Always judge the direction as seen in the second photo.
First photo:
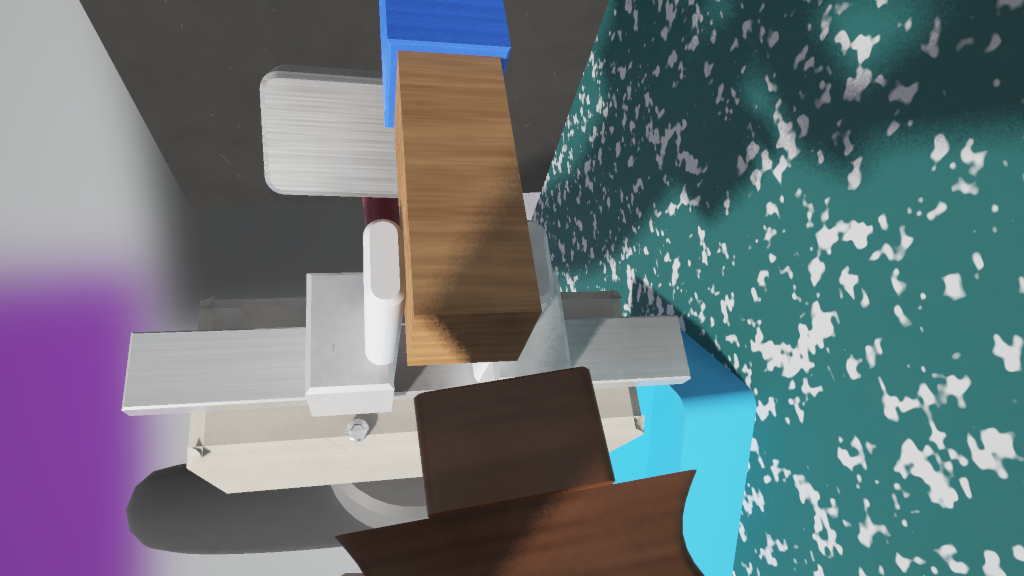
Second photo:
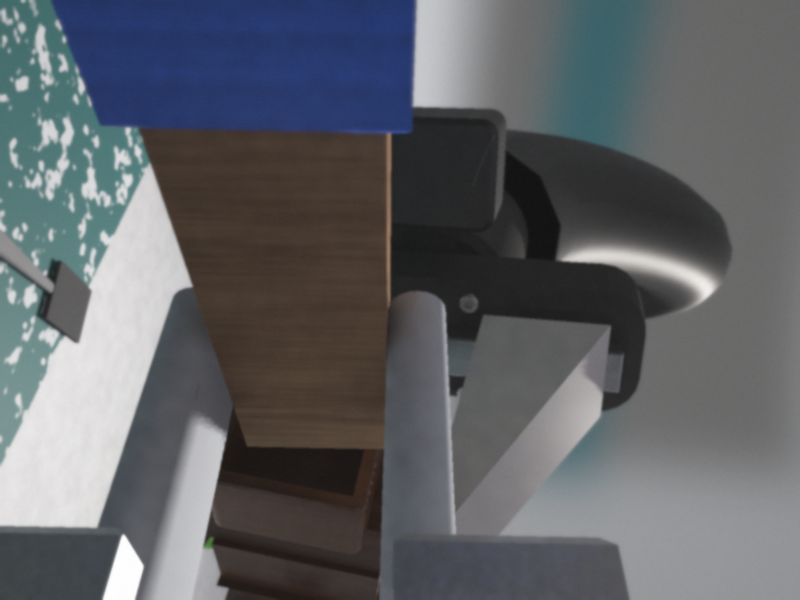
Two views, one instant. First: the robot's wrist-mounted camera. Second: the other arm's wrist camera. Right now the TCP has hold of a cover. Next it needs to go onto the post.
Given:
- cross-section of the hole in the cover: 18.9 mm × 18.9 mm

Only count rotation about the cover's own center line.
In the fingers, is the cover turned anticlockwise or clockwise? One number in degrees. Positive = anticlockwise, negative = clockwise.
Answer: 2.2

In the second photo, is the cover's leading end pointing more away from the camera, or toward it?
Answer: toward
